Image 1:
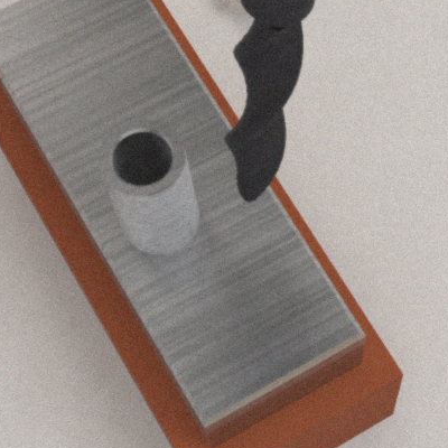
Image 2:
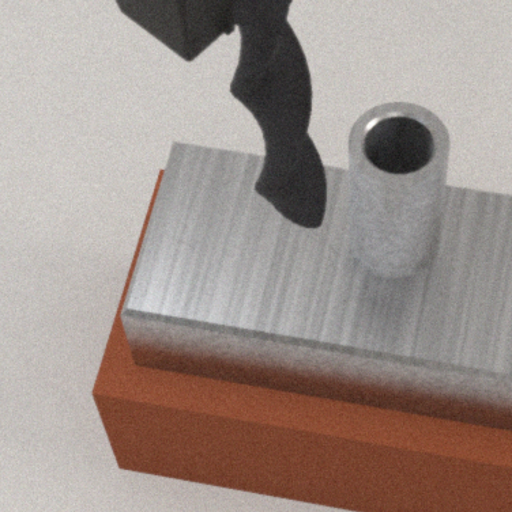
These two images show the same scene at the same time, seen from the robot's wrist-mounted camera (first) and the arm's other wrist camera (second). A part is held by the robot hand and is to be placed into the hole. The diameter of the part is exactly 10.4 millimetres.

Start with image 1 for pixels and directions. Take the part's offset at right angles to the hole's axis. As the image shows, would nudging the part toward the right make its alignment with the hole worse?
Yes
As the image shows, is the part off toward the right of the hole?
Yes
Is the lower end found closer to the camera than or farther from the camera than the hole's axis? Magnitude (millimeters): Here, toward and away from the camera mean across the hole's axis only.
7.9 mm closer
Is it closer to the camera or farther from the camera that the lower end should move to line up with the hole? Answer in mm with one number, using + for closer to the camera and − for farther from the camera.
-7.9
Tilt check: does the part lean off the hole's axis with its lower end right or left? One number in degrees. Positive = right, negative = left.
-7.1
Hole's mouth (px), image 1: [142, 157]
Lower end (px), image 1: [249, 176]
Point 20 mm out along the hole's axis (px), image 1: [125, 101]
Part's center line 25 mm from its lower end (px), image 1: [260, 102]
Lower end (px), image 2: [294, 206]
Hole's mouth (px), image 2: [399, 142]
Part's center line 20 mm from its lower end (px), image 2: [280, 137]
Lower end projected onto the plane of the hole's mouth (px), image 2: [294, 207]
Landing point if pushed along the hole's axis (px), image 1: [249, 177]
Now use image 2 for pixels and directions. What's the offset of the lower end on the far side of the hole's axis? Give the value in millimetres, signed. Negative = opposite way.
-11.7
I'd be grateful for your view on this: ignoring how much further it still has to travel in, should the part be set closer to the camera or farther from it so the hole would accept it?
farther
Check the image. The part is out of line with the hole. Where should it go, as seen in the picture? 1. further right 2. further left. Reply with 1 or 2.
1
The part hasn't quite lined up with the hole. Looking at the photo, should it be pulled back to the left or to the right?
It should be pulled back to the right.
